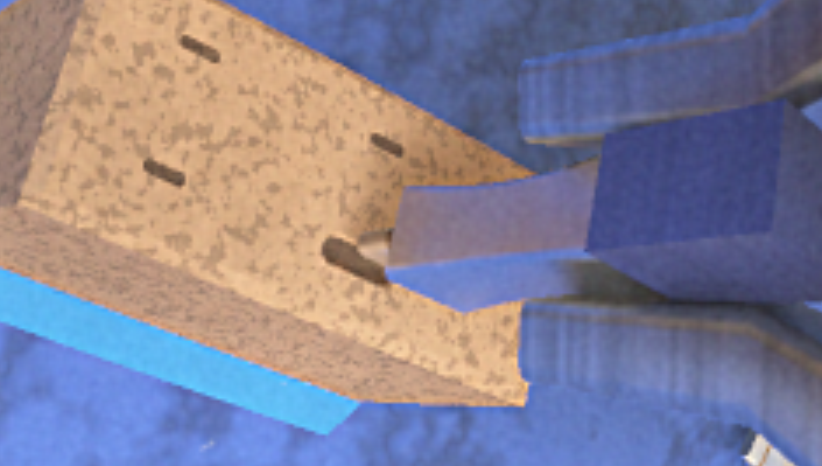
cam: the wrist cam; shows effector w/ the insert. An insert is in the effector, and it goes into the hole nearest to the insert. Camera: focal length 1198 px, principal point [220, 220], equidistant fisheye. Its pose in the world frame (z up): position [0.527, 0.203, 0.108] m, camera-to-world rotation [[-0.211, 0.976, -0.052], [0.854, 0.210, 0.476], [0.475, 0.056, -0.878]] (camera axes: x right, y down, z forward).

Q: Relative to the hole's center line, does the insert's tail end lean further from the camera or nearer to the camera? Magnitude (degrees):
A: 0°
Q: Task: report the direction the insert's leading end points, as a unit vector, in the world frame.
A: [0.16, -0.02, -0.99]
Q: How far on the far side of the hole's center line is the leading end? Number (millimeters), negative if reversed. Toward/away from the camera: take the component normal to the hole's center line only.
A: 0.0
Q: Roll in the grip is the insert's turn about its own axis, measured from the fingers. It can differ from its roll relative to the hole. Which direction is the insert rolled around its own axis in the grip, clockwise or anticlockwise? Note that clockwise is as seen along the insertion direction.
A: Clockwise
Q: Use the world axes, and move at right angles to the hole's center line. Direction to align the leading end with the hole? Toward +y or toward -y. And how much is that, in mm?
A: 0.1 mm +y
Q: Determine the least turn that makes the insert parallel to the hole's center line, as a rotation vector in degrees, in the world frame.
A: [0, 0, 0]
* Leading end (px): [390, 255]
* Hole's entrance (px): [360, 260]
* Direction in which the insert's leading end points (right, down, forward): [-0.52, 0.10, 0.85]
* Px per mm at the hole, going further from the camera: 7.9
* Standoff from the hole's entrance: 4.7 mm
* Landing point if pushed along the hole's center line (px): [360, 259]
